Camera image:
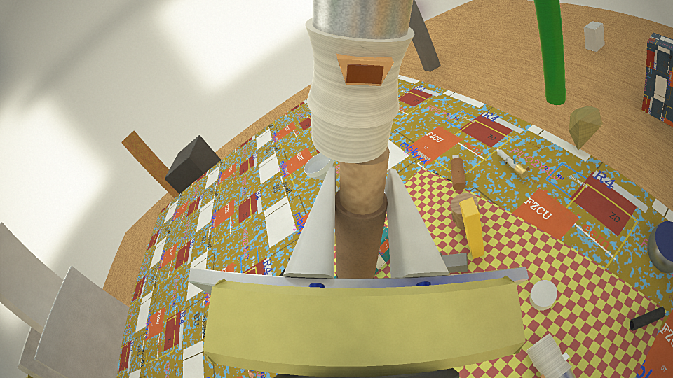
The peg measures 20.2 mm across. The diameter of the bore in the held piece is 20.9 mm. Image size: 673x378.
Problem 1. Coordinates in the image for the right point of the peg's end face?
(389, 151)

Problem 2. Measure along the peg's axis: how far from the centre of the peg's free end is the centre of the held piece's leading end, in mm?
6 mm

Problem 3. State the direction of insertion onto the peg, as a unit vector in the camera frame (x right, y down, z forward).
[0.01, 0.75, 0.66]

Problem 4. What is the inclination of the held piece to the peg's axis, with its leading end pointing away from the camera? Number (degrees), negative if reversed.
9

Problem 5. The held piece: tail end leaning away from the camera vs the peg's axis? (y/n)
no

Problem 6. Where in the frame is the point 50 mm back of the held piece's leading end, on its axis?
(361, 7)

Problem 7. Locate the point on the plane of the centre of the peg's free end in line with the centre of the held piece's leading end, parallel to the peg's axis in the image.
(349, 149)

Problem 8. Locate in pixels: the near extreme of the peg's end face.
(364, 164)

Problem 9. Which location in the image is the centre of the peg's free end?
(364, 150)

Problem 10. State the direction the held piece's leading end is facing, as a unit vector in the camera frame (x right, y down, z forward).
[-0.04, 0.64, 0.77]

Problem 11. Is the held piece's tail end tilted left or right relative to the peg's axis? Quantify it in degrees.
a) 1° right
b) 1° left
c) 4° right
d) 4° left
c

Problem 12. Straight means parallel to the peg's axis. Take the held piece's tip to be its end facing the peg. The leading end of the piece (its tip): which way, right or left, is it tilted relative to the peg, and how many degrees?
Left, 4°

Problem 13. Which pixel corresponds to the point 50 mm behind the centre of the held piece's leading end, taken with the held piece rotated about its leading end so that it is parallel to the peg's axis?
(351, 4)

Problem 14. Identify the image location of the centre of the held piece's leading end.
(350, 136)

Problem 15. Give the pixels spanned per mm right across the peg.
2.5
